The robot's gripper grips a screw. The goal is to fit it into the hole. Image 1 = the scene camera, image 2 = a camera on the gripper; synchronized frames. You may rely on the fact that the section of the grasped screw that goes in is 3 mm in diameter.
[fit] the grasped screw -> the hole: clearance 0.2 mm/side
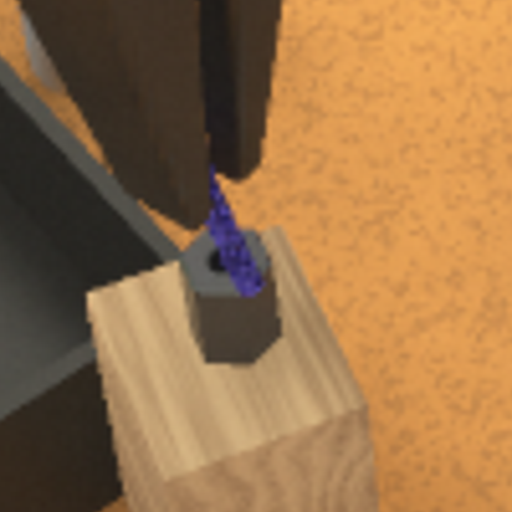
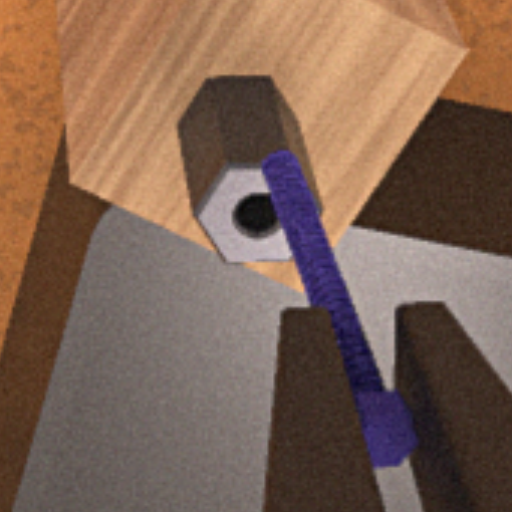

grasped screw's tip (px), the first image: (250, 285)
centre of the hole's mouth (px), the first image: (225, 258)
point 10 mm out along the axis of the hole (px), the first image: (216, 198)
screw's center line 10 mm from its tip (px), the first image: (223, 227)
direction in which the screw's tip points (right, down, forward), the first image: [0.24, 0.71, 0.66]
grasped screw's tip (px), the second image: (279, 164)
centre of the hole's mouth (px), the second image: (258, 215)
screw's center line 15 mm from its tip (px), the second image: (336, 317)
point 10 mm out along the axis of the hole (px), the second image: (278, 300)
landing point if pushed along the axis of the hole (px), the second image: (278, 161)
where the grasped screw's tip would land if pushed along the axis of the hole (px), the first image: (250, 287)
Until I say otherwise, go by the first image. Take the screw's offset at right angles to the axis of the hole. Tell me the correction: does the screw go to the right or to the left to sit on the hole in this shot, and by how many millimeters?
To the left, 2.2 millimeters
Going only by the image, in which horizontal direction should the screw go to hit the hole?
Leftward
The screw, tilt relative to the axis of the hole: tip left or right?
right
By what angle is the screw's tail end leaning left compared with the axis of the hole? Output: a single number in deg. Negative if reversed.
11
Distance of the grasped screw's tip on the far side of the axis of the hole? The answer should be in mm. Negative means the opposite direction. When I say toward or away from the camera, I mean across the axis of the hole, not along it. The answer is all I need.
-4.4
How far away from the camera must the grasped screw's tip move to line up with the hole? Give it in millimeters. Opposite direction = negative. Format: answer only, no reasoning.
4.4
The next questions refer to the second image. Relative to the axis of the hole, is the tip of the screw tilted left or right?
left
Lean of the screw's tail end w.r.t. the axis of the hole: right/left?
right
